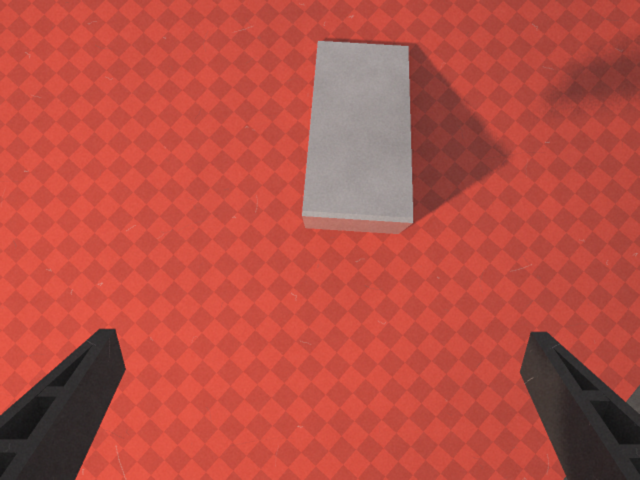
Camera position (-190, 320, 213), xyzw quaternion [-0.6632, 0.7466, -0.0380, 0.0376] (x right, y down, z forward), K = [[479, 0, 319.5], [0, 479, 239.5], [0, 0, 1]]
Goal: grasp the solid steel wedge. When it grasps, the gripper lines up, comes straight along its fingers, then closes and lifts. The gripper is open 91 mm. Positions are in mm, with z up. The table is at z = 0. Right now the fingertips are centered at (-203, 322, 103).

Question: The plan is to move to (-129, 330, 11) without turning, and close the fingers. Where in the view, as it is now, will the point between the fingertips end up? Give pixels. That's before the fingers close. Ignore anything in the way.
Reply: (283, 154)

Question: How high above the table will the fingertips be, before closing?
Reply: 11 mm

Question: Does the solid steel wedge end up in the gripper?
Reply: No.
